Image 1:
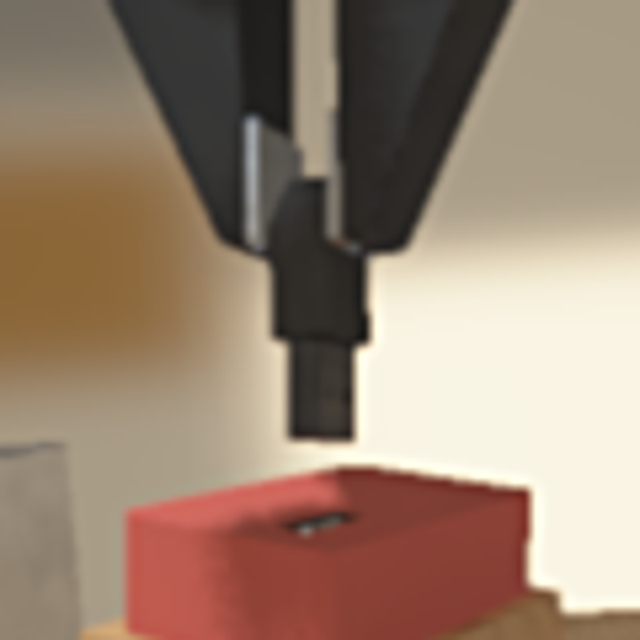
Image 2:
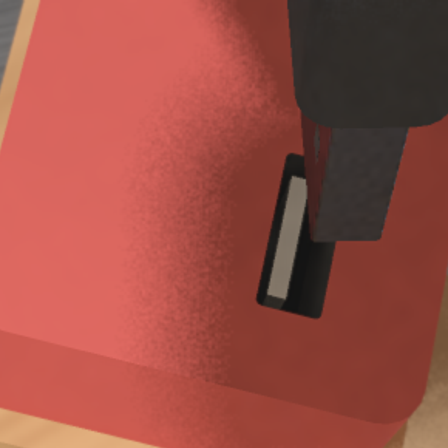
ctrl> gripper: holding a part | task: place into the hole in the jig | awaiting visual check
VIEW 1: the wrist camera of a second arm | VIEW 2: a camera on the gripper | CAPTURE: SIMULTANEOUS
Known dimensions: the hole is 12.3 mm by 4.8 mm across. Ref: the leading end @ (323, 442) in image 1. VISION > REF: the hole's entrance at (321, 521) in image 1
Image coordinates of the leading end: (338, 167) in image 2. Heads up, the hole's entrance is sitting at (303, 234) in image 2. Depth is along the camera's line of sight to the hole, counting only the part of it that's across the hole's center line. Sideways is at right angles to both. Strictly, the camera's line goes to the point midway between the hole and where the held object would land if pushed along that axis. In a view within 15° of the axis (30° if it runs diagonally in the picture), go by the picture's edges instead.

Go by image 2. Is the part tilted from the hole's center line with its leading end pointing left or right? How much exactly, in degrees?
10° right
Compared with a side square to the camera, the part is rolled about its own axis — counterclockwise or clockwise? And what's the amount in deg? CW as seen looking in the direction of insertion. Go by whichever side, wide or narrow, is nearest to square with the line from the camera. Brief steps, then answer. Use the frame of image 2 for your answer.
Across its leading end, its midline runs from (304, 167) to (373, 166)
Square to the camera, that would run from (304, 161) to (373, 173)
So it's rolled about 13° counterclockwise
Answer: 13° counterclockwise
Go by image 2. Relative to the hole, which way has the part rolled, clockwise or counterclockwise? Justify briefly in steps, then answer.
Across its leading end, its midline runs from (304, 167) to (373, 166)
Matched to the hole, that would run from (304, 161) to (373, 172)
So it's rolled about 13° counterclockwise
Answer: Counterclockwise
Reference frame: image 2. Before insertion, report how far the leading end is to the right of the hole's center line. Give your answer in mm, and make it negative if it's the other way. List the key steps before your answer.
Leading end at (338, 167), hole at (303, 234)
Gap along the axis ≈ 9.8 mm
Pushed straight in, it lands at (303, 236)
Its miss has a component of 0.7 px right
Scale that way ≈ 13.99 px/mm
Offset = 0.7 / 13.99 = 0.1 mm
Answer: +0.1
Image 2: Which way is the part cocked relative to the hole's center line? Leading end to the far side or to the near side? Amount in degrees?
6° to the near side
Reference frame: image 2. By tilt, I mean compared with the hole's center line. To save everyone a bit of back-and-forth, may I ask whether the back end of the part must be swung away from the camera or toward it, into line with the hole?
Toward
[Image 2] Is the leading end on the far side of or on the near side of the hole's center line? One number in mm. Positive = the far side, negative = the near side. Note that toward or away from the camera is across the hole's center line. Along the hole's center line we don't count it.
-0.1
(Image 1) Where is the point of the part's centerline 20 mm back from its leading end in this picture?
(321, 279)
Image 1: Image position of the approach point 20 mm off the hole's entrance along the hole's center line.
(325, 359)
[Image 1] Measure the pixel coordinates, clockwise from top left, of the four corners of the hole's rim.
(274, 527), (334, 511), (365, 516), (306, 532)
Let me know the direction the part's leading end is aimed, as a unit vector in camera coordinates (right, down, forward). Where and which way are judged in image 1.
[0.02, 1.00, -0.06]
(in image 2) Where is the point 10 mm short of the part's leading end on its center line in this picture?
(360, 56)
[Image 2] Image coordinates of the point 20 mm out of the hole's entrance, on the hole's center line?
(382, 78)
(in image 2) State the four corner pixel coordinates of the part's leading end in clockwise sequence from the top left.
(298, 95), (365, 93), (381, 242), (310, 244)
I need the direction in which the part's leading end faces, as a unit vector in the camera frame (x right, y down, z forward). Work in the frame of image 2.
[0.01, 0.39, 0.92]
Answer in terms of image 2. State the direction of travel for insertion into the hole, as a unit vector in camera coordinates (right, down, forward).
[-0.11, 0.23, 0.97]
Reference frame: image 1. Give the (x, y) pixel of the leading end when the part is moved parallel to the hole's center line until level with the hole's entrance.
(320, 521)
